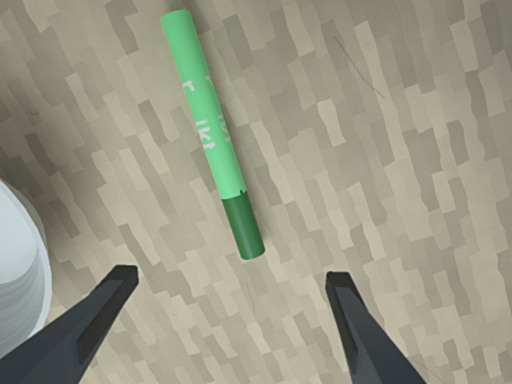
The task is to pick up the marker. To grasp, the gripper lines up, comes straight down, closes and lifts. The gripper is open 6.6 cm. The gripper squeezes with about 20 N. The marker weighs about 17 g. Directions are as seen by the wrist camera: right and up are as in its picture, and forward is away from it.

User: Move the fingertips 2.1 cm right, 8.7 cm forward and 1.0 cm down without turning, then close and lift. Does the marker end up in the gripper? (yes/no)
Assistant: no
